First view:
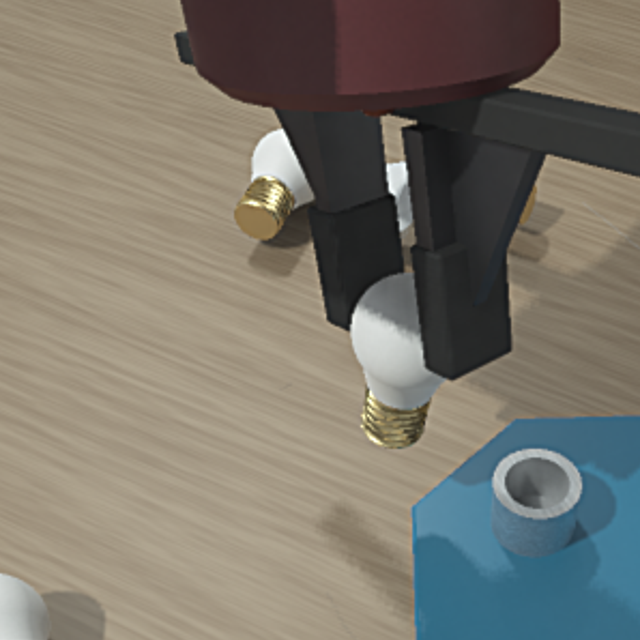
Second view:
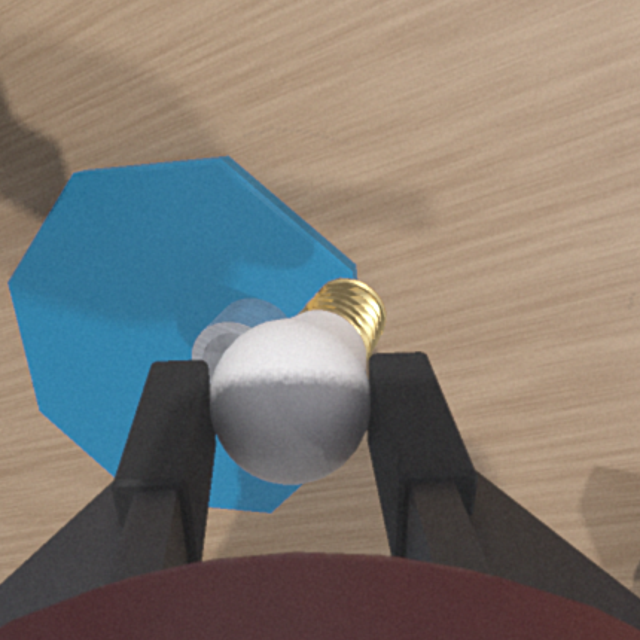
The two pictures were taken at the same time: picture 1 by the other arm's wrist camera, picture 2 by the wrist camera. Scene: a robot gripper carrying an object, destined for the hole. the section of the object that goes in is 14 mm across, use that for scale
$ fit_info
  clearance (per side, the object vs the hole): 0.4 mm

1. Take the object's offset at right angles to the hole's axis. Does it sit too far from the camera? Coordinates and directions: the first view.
Yes.
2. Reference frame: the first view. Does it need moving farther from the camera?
No.
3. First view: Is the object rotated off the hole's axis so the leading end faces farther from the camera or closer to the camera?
farther
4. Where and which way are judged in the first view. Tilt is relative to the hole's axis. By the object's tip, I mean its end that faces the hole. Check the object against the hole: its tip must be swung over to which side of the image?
Right
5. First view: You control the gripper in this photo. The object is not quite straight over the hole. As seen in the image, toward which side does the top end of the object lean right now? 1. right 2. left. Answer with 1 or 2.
1
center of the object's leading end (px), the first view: [392, 425]
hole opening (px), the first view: [537, 482]
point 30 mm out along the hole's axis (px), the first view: [548, 390]
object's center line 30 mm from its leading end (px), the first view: [411, 328]
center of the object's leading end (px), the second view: [350, 311]
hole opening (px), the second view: [234, 364]
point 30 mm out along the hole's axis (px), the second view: [176, 440]
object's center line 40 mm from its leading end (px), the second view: [256, 447]
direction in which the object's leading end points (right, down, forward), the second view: [0.42, -0.37, 0.83]
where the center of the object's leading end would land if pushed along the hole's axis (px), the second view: [359, 292]
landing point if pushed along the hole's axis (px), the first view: [394, 457]
